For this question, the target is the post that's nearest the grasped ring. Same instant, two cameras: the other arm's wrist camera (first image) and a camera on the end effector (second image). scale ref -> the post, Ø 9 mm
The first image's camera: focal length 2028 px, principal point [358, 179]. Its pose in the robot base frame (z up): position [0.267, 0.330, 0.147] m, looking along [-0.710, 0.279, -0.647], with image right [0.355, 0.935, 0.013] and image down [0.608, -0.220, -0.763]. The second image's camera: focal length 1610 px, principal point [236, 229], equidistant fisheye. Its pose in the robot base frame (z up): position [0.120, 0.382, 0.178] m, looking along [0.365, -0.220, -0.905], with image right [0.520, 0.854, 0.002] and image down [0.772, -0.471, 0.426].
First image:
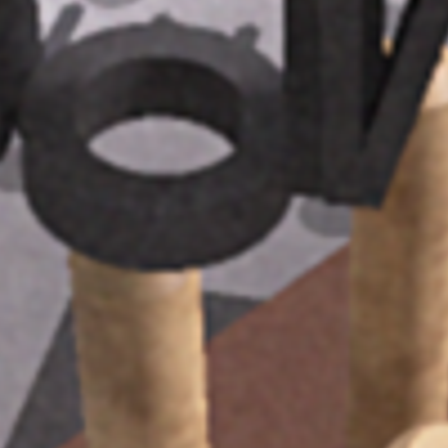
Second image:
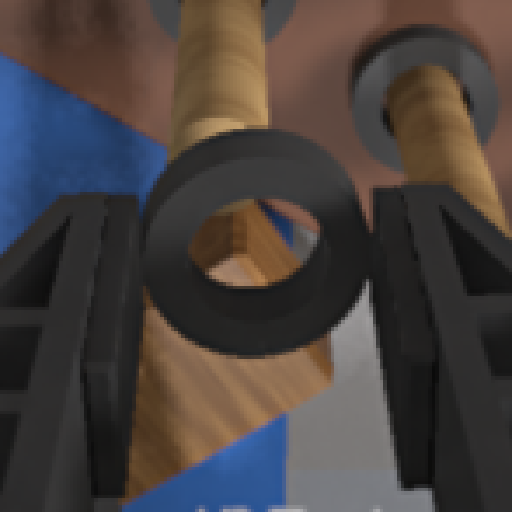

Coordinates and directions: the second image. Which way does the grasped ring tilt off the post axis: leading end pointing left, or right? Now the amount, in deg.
Left, 5°
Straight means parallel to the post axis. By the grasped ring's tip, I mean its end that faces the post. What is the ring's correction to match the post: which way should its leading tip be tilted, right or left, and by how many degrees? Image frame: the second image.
Right, 5 degrees
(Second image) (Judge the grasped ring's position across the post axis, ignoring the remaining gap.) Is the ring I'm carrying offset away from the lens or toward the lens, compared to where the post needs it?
It's offset away from the lens.
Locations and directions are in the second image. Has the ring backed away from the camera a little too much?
Yes
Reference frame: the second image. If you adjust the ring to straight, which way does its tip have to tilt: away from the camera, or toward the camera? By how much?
Away from the camera, 3 degrees
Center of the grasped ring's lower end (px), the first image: [159, 176]
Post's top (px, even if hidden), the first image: [131, 238]
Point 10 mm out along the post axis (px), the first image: [122, 125]
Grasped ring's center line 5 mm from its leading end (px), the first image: [161, 120]
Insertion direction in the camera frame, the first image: [-0.01, 0.76, 0.65]
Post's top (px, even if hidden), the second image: [217, 175]
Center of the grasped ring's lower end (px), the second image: [251, 226]
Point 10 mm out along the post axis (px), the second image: [216, 225]
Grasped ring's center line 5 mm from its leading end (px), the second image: [257, 257]
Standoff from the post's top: 7 mm
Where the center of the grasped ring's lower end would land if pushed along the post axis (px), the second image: [250, 190]
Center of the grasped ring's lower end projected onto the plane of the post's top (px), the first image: [165, 257]
